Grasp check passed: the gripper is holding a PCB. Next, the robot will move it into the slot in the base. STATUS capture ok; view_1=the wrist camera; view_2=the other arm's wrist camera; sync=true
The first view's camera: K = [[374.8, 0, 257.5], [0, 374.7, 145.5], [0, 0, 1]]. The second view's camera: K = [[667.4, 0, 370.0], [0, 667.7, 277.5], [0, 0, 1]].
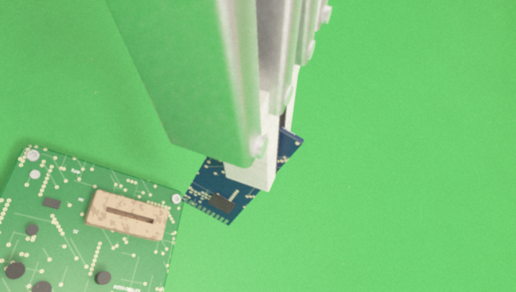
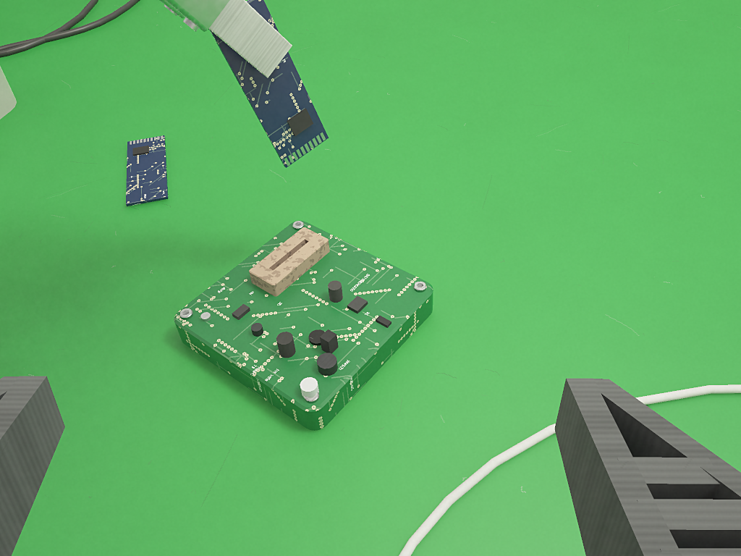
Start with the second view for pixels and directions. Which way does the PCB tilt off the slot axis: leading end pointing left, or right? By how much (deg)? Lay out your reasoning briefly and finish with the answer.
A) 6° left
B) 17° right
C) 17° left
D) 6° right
Leading end at (306, 152)
30 mm back along its center line: (274, 89)
If it were straight, that would be at (297, 84)
The difference has a component of 23.3 px left
At about 2.7 px/mm, that's 23.3 / 2.7 = 8.6 mm
Its back end leans asin(8.6 / 30) = 17° that way, so its leading end points right
Answer: B

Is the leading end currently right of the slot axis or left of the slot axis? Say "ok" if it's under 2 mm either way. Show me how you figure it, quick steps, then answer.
Leading end at (306, 152), slot at (289, 254)
Gap along the axis ≈ 41.5 mm
Pushed straight in, it lands at (317, 230)
Its miss has a component of 31.5 px right
Scale that way ≈ 2.29 px/mm
Offset = 31.5 / 2.29 = 13.8 mm
Answer: Right

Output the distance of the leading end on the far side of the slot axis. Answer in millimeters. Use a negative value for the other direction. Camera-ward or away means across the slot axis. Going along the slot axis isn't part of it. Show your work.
The second view: leading end at (306, 152), slot at (289, 254)
The first view: leading end at (205, 211), slot at (130, 215)
Let g be the gap along the axis, d the offset away from the second view's camera, and s the offset to the right in the second view
s ≈ 13.8 mm
In the second view it looks 39.2 mm out along the axis: 0.75 g + 0.67 d - 0.02 s = 39.2
In the first view it looks 25.8 mm out along the axis: 0.3 g + 0.95 d + 0.09 s = 25.8
Solving: g = 41.2 mm, d = 12.9 mm
Answer: +12.9

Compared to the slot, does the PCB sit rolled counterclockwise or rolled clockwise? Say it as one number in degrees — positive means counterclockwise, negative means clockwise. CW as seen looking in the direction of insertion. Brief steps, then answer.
Across its leading end, its midline runs from (285, 167) to (327, 137)
Matched to the slot, that would run from (290, 169) to (323, 135)
So it's rolled about 18° clockwise
Answer: -18

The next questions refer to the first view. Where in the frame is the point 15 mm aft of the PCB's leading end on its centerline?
(217, 195)

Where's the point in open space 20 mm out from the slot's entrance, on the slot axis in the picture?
(144, 208)

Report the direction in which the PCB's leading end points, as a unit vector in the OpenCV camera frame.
[-0.40, 0.54, 0.74]

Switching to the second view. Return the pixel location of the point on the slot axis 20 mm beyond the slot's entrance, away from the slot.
(282, 218)

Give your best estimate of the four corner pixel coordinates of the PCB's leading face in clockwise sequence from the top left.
(284, 166), (327, 136), (328, 138), (286, 168)

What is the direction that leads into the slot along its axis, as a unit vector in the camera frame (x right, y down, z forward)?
[0.05, 0.71, 0.70]

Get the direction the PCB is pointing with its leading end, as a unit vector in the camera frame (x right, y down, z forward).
[0.33, 0.66, 0.68]

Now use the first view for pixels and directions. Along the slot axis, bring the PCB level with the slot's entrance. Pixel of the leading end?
(168, 224)
